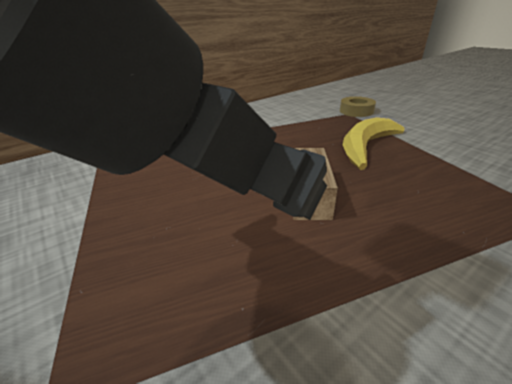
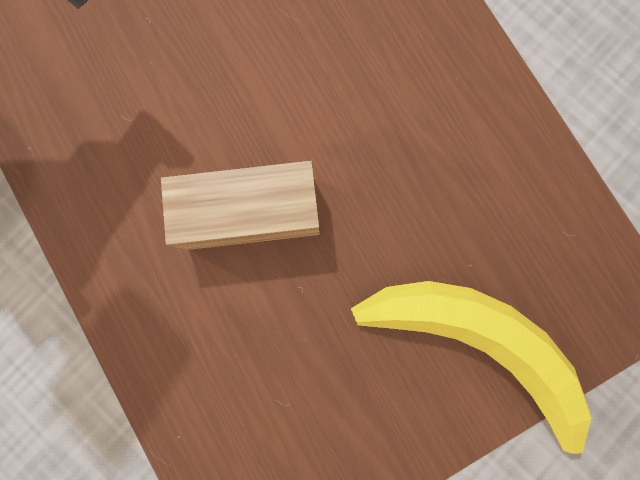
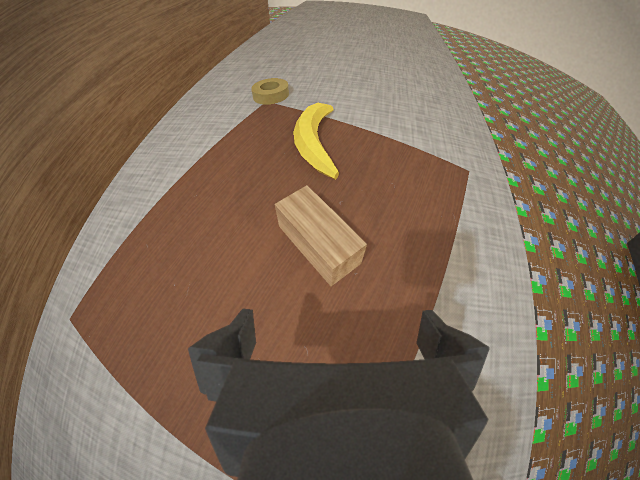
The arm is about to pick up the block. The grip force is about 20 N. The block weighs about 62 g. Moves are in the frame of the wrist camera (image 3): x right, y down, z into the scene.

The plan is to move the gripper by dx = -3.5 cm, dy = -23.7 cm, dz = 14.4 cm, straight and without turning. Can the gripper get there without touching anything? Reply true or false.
true
